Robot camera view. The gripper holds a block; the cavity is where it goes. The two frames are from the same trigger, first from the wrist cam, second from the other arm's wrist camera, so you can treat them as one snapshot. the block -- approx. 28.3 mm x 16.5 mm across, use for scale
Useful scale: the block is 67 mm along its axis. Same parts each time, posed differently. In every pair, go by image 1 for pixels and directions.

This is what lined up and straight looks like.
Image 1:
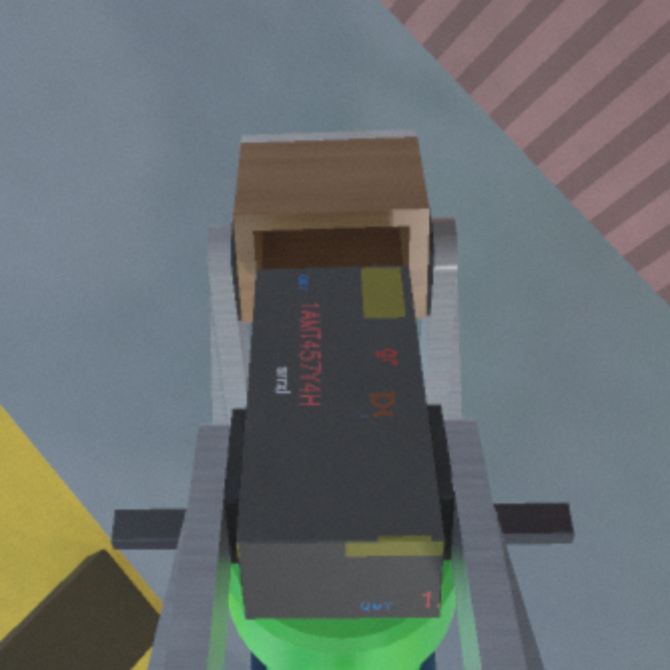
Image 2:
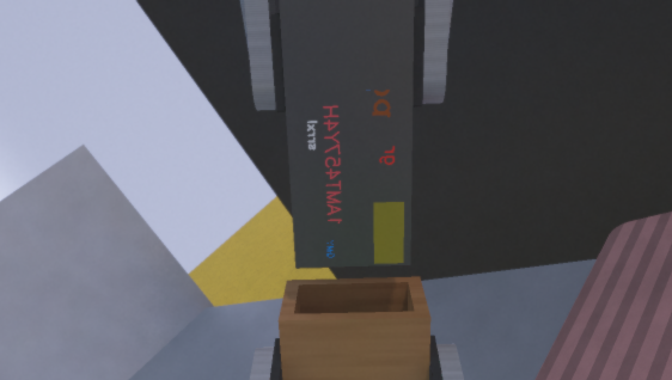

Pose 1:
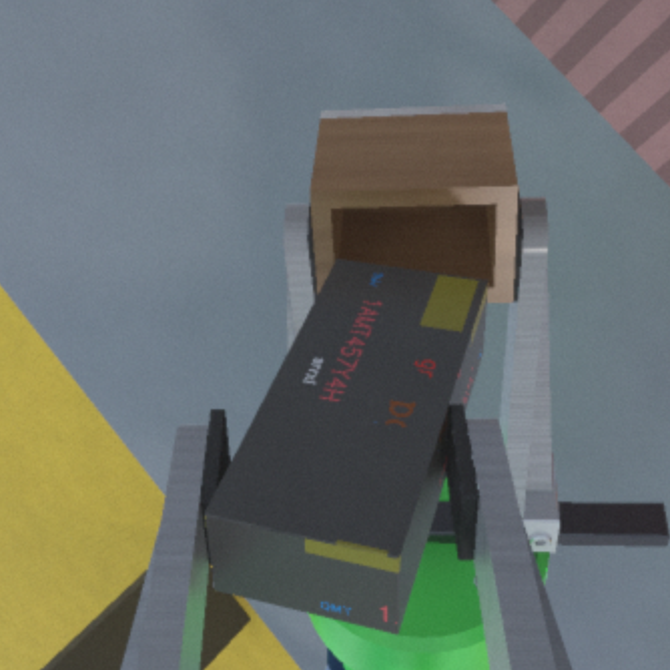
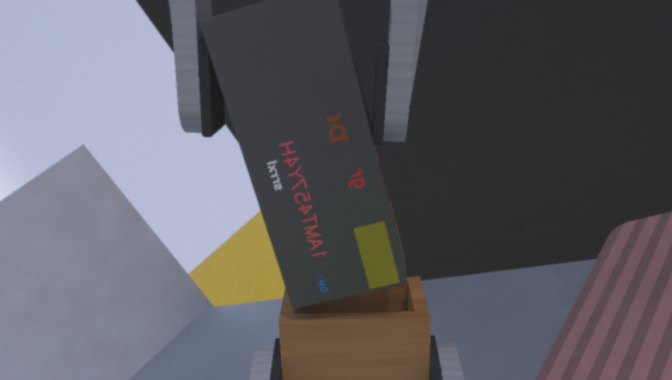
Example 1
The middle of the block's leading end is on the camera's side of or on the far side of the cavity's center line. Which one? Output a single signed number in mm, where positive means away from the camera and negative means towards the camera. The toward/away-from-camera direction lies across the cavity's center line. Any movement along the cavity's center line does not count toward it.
7.7
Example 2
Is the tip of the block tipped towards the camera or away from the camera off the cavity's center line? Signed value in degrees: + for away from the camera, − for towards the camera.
0
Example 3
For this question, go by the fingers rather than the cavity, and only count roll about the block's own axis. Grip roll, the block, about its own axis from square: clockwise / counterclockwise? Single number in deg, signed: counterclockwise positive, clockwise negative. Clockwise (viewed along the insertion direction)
0
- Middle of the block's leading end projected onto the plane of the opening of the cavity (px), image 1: [410, 282]

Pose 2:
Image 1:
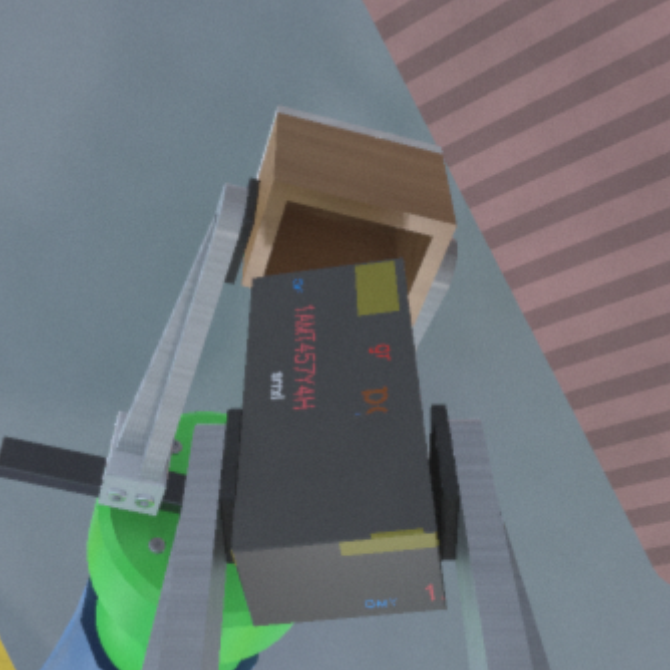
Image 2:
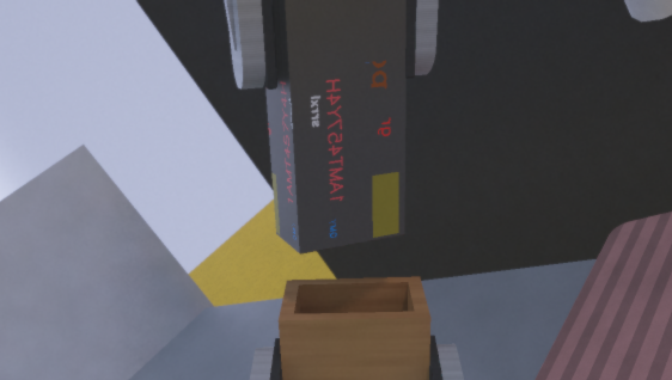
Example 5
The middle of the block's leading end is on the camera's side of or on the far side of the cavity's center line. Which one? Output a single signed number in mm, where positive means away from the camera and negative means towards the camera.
-1.0
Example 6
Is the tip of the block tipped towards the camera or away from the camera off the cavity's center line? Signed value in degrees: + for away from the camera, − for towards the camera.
0
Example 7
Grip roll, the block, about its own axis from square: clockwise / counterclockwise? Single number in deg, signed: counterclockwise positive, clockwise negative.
7
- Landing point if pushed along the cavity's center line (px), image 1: [331, 252]
